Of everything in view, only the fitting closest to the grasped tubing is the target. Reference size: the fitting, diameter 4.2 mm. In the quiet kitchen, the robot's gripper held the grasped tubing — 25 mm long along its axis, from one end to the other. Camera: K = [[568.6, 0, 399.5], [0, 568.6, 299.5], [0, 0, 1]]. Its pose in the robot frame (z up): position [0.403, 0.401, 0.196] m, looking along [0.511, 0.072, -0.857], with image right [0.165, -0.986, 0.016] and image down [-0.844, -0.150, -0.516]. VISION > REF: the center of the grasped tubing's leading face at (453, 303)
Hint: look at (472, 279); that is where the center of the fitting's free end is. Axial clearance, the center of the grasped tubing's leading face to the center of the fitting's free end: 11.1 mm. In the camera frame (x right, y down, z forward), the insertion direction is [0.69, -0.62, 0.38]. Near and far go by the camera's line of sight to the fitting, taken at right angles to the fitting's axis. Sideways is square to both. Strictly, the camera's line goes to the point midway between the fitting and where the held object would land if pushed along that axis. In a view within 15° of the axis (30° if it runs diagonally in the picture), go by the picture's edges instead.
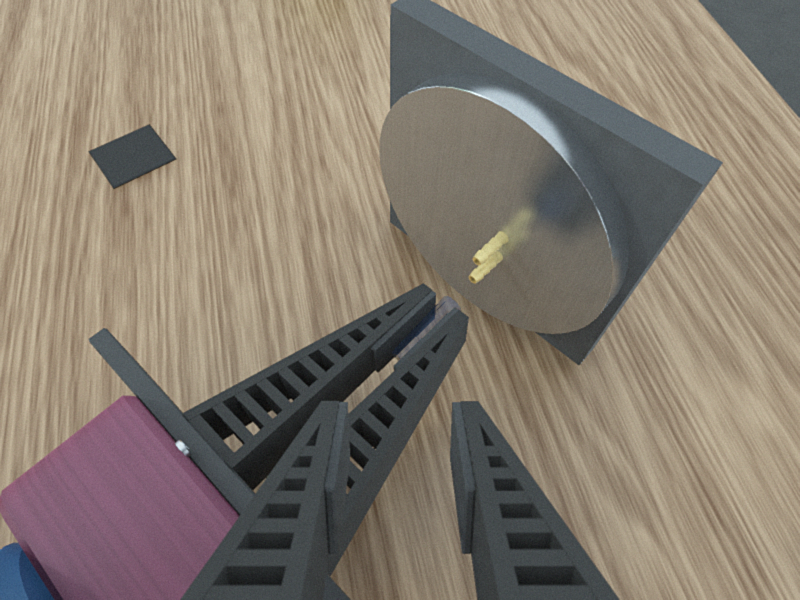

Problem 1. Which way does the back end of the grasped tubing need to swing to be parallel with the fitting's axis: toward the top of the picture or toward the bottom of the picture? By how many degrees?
up, 3°

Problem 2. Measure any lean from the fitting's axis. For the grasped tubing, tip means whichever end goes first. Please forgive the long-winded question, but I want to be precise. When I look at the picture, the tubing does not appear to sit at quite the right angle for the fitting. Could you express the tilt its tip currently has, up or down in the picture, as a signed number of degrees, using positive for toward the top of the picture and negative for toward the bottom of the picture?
+3°

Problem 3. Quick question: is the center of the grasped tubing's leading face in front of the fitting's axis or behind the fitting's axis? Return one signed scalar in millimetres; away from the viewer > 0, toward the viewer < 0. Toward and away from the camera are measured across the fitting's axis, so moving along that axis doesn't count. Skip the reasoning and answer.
-0.2

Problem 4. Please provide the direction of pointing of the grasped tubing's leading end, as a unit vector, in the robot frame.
[0.81, -0.55, 0.19]
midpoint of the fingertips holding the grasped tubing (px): (444, 312)
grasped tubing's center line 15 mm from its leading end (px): (421, 336)

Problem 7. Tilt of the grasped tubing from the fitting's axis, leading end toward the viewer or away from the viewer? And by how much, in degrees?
toward, 11°

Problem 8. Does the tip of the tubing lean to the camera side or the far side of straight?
It leans to the camera side, by 11°.

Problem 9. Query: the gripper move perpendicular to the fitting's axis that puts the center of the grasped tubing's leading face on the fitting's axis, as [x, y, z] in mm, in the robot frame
[0.7, 1.0, 0.2]
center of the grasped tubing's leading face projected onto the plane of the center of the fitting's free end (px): (475, 282)
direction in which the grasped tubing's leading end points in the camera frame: [0.68, -0.71, 0.21]
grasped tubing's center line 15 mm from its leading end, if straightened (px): (421, 333)
